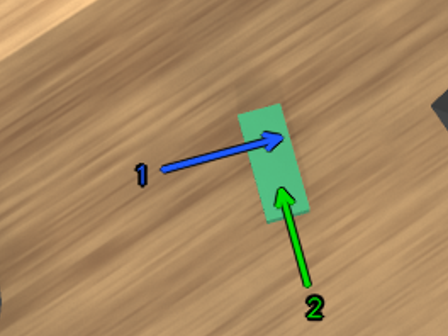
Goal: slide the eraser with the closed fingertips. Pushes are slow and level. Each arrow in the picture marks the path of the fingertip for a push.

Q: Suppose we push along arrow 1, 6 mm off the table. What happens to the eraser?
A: It slides, and turns clockwise by about 55° (seen from above).
